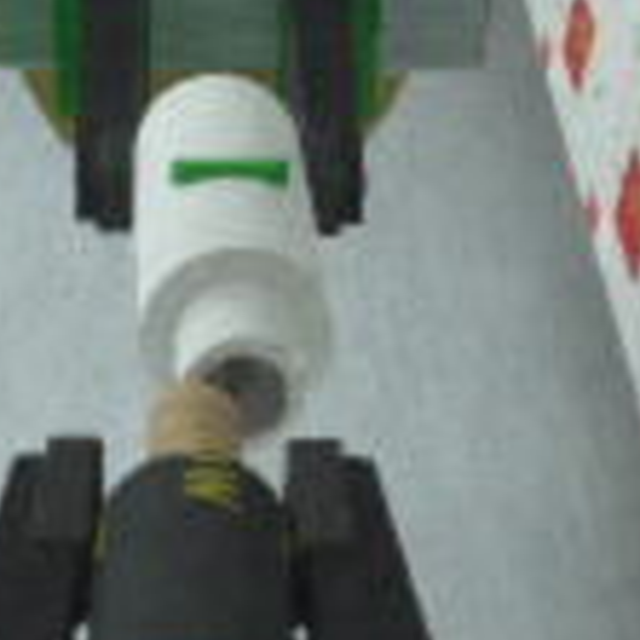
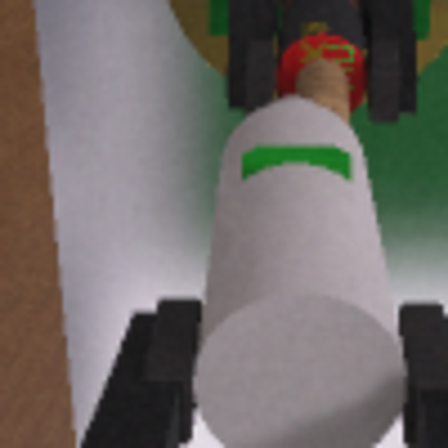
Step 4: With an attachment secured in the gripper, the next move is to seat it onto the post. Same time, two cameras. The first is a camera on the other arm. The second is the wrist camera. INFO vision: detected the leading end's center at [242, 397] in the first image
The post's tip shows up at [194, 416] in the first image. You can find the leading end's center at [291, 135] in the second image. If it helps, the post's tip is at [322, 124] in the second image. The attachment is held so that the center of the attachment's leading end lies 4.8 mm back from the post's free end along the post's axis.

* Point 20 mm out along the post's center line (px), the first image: [195, 331]
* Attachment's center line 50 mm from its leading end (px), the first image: [224, 218]
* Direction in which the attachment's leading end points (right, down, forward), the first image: [0.02, 0.51, -0.86]
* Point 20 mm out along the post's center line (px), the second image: [323, 172]
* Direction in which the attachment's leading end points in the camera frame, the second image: [0.00, -0.50, 0.87]
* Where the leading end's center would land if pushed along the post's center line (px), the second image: [292, 124]
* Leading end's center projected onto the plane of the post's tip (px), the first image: [243, 419]

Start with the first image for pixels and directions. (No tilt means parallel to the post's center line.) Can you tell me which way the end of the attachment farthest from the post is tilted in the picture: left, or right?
Left

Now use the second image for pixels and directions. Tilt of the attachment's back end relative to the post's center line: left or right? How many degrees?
Right, 1.6 deg

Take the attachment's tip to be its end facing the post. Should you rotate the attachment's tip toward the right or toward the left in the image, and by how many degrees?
Toward the right, 1.6°
